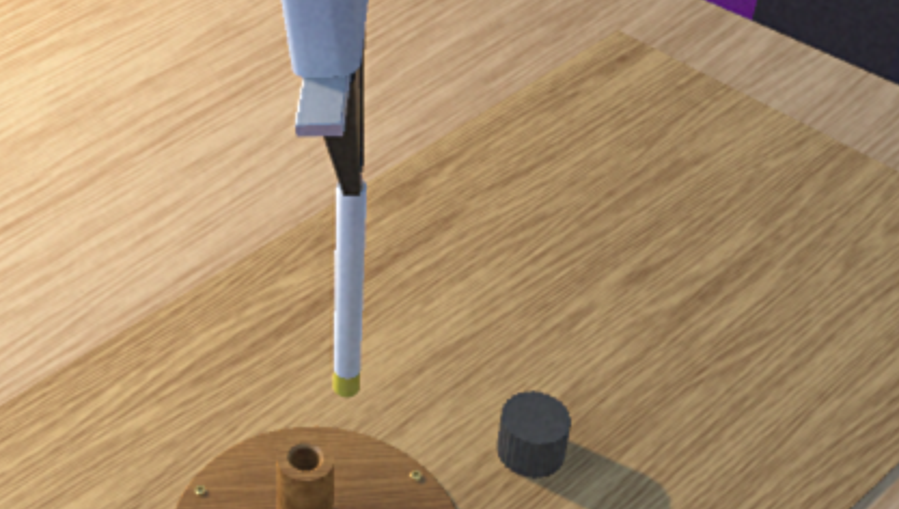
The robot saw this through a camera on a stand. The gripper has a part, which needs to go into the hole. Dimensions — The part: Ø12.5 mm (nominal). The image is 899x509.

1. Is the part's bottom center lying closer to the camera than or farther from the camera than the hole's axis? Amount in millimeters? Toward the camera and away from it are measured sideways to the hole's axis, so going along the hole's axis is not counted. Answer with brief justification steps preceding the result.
Bottom at (346, 389), hole at (305, 457)
Gap along the axis ≈ 1.9 mm
Pushed straight in, it lands at (346, 391)
Its miss has a component of 66.9 px farther from the camera
Scale that way ≈ 1.68 px/mm
Offset = 66.9 / 1.68 = 39.8 mm
Answer: 39.8 mm farther
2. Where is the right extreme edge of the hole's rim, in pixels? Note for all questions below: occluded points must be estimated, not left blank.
(320, 457)
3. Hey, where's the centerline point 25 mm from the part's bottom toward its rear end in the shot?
(347, 353)
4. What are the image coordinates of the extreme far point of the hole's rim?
(305, 445)
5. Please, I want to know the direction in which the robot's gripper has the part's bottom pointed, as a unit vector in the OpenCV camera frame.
[0.06, 0.77, 0.64]
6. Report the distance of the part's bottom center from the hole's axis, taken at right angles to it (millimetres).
44.1
